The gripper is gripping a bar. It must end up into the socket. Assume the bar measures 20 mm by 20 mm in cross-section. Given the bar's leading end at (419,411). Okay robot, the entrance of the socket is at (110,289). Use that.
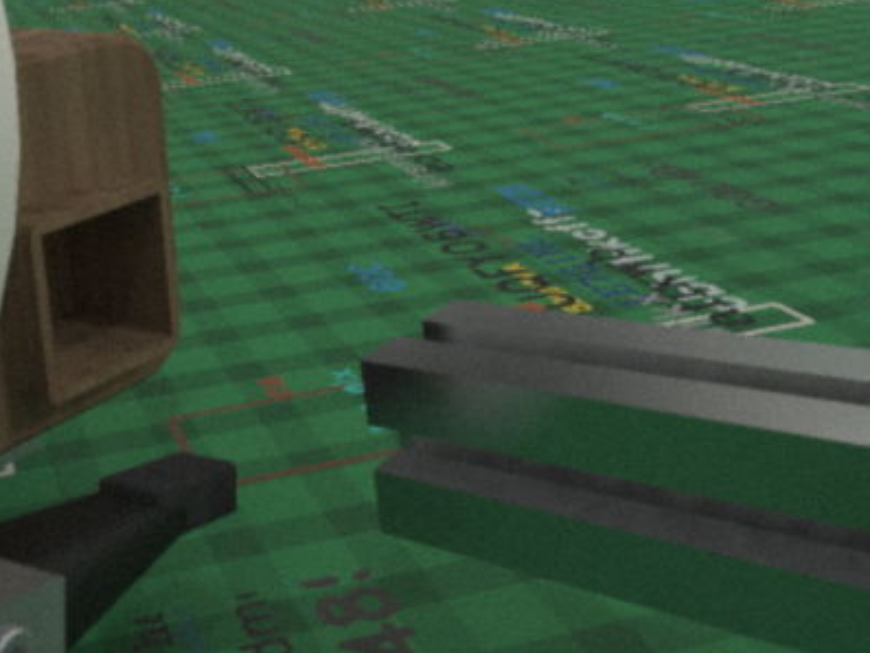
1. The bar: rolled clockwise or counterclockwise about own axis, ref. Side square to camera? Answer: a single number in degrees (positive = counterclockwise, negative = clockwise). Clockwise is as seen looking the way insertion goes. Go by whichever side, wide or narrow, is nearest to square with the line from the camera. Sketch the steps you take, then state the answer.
Across its leading end, its midline runs from (409,328) to (428,492)
Square to the camera, that would run from (432,324) to (405,501)
So it's rolled about 28° counterclockwise
Answer: 28
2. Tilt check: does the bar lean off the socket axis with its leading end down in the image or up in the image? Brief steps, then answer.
Leading end at (419,411)
30 mm back along its center line: (690,465)
If it were straight, that would be at (687,492)
The difference has a component of 27.1 px up in the image
At about 10.53 px/mm, that's 27.1 / 10.53 = 2.6 mm
Its rear end leans asin(2.6 / 30) = 5° that way, so its leading end points down in the image
Answer: Down
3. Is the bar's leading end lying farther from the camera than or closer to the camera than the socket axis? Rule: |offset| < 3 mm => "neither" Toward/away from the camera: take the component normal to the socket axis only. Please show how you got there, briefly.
Leading end at (419,411), socket at (110,289)
Gap along the axis ≈ 38.5 mm
Pushed straight in, it lands at (173,338)
Its miss has a component of 74.0 px farther from the camera
Scale that way ≈ 5.19 px/mm
Offset = 74.0 / 5.19 = 14.3 mm
Answer: Farther
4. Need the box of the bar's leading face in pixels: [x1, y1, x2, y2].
[359, 299, 470, 532]
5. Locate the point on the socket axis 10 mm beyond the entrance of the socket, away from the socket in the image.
(167,304)
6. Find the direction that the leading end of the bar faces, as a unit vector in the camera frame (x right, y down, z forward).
[-0.73, -0.02, 0.68]
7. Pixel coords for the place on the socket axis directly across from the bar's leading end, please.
(361,358)
